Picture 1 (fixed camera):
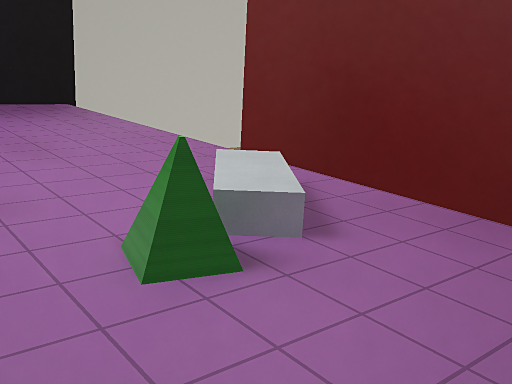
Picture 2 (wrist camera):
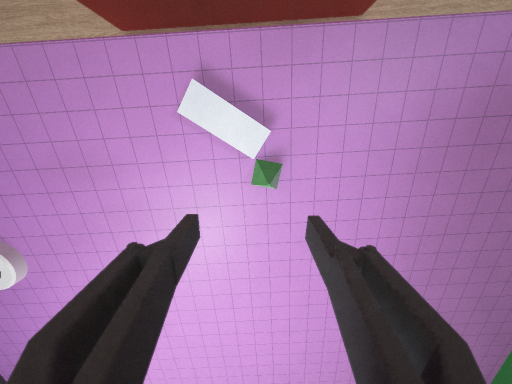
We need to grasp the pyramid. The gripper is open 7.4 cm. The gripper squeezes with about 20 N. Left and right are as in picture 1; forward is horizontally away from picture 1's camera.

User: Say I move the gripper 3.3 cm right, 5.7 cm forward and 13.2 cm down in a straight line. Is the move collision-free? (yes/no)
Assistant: no
